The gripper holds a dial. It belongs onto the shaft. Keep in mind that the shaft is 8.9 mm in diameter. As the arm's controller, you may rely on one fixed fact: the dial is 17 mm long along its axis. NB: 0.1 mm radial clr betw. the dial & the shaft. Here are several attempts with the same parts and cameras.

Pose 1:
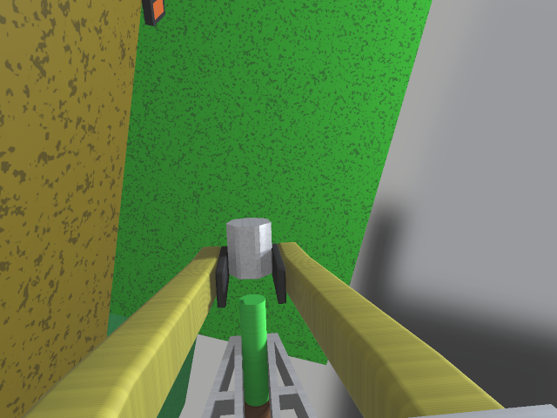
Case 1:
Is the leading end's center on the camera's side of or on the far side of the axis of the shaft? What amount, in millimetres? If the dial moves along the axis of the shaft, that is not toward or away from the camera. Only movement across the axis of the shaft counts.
0 mm
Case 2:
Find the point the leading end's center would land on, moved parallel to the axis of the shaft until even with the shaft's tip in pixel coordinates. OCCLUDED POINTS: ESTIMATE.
(252, 299)

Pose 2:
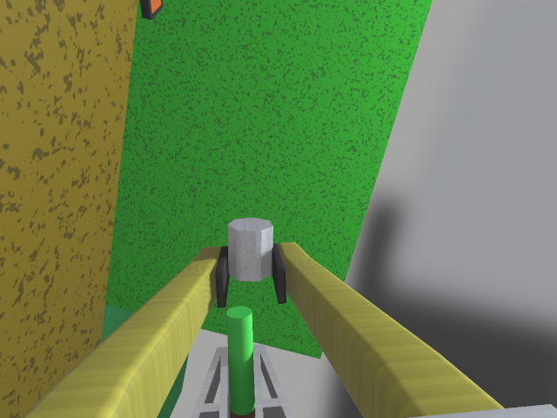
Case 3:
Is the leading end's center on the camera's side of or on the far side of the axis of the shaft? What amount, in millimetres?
Camera's side, 1 mm
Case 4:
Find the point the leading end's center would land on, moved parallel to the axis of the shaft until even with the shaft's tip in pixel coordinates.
(251, 312)

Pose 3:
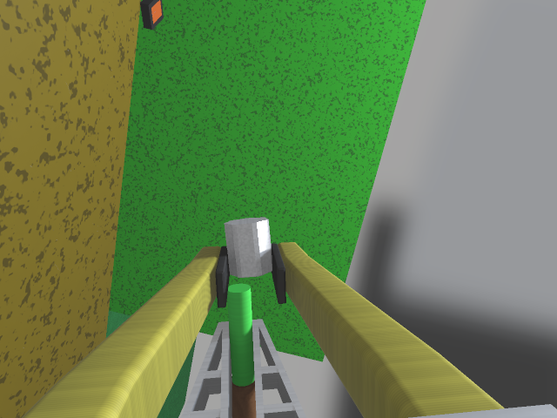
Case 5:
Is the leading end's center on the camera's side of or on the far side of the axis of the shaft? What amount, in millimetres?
Camera's side, 12 mm
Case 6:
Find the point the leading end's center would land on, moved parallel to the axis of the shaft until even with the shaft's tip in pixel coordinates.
(253, 300)

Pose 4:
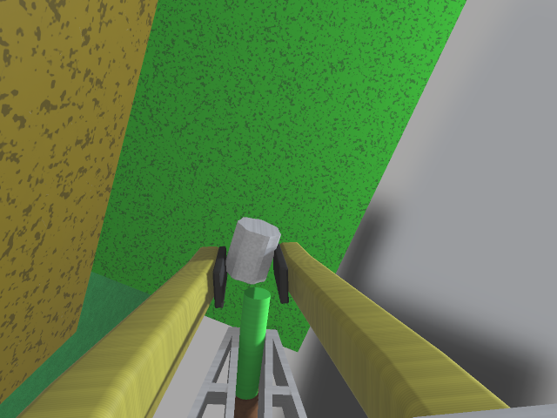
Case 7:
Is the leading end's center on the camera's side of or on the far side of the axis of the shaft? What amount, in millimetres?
Far side, 4 mm
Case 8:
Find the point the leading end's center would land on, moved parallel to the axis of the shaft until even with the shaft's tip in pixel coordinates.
(243, 286)

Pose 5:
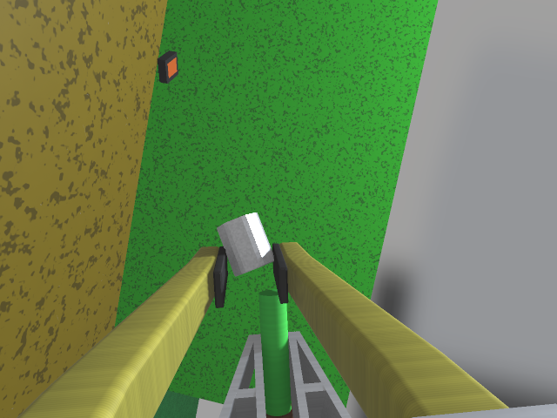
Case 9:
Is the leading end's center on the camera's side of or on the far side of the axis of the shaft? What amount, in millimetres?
Far side, 4 mm
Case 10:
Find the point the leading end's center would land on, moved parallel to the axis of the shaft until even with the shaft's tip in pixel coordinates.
(256, 290)

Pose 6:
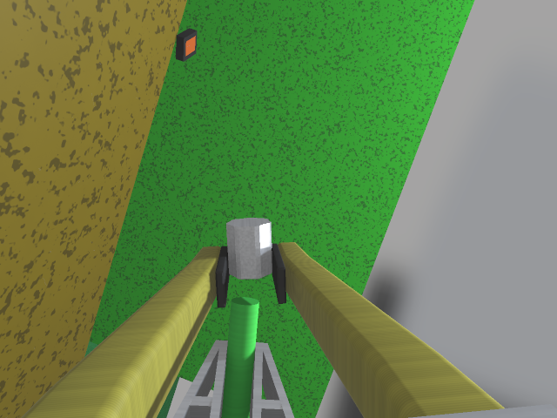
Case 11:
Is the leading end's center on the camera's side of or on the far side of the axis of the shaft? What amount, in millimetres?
Far side, 8 mm
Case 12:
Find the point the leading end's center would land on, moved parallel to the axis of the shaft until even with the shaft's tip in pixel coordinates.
(249, 294)

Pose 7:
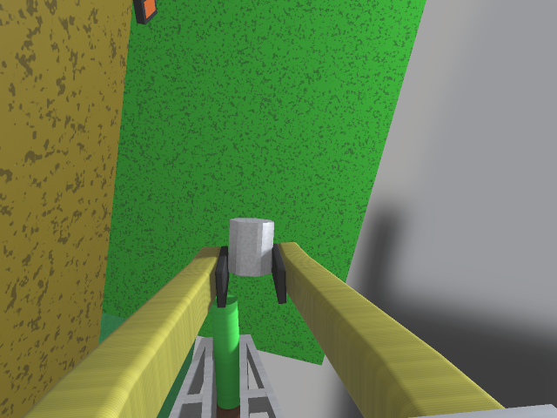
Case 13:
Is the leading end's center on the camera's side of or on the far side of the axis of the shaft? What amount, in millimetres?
Far side, 1 mm
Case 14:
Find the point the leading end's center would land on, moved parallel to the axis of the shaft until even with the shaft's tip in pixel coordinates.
(250, 296)

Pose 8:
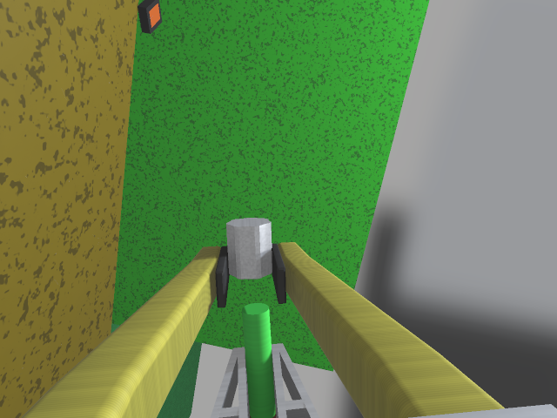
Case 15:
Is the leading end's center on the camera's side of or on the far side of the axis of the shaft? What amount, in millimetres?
Far side, 6 mm
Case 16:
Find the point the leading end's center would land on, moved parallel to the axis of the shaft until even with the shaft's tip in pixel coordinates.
(253, 301)
